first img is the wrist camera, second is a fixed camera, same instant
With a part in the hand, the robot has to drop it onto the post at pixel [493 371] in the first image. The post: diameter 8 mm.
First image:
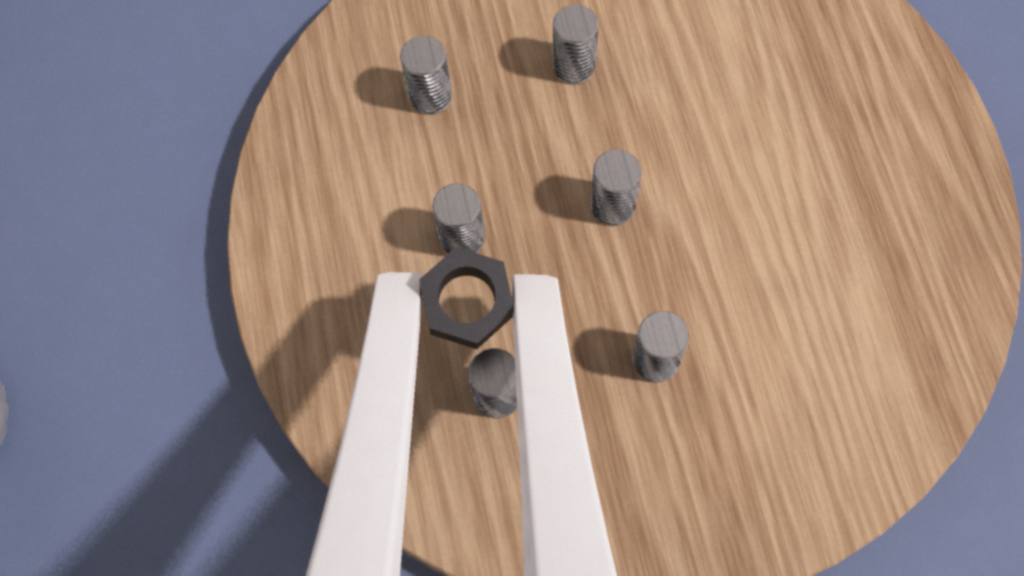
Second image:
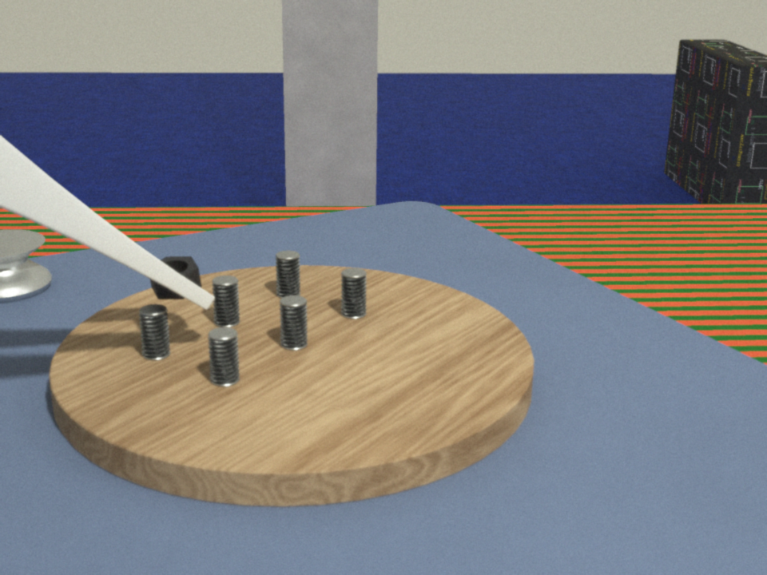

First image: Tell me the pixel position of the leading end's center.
(466, 303)
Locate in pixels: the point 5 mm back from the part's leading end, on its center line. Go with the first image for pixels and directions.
(466, 296)
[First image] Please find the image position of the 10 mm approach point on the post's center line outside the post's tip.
(490, 352)
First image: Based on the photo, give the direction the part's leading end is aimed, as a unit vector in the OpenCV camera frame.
[-0.04, 0.19, 0.98]
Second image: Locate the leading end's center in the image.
(176, 288)
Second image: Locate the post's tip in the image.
(153, 309)
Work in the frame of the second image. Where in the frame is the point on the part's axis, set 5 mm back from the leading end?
(174, 273)
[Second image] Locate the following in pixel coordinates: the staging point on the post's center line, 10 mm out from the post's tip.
(150, 275)
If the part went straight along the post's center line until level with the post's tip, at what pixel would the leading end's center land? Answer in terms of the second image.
(177, 295)
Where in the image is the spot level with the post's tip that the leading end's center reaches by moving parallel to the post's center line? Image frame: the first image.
(467, 308)
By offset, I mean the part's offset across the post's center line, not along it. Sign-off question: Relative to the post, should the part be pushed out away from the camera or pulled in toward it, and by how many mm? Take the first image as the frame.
In toward the camera, 10.8 mm
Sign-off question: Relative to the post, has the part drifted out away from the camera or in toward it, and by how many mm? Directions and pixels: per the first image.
Out away from the camera, 10.8 mm
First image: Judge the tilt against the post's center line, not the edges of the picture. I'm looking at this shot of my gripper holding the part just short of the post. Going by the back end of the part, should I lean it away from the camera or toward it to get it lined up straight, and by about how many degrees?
Away from the camera, 10°
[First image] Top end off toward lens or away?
toward
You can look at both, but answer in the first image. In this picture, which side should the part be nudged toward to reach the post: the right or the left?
It should be nudged toward the right.
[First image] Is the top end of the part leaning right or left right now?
Right
